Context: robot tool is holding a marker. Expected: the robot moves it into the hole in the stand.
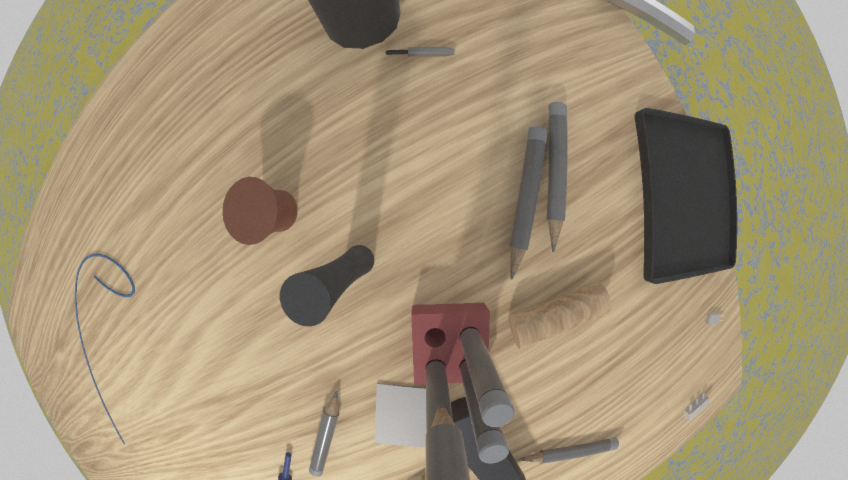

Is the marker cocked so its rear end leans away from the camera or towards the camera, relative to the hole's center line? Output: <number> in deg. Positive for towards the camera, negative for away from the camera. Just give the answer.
0
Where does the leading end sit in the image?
(441, 404)
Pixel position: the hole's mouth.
(435, 337)
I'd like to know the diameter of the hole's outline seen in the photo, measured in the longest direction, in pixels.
22 px
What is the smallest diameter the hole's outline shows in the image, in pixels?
19 px
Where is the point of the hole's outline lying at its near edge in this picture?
(434, 328)
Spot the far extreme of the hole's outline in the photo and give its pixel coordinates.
(436, 347)
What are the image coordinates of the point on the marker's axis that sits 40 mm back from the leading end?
(446, 463)
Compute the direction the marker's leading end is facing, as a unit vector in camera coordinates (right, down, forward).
[0.00, -0.08, 1.00]
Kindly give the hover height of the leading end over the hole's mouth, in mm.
83.9 mm
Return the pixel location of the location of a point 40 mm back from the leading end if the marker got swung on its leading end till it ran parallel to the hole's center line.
(446, 463)
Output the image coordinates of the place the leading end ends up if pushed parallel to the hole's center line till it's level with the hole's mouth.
(435, 337)
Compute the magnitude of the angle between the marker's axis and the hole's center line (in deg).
0 degrees
